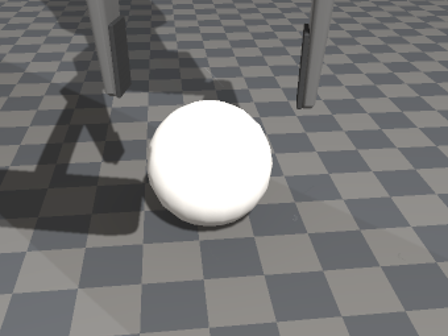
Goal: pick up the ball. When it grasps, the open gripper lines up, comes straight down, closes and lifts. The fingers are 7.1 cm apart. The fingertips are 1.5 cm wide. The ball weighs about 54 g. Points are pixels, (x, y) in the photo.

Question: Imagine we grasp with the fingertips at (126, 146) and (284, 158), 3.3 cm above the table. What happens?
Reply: It's held firmly, and lifts cleanly.
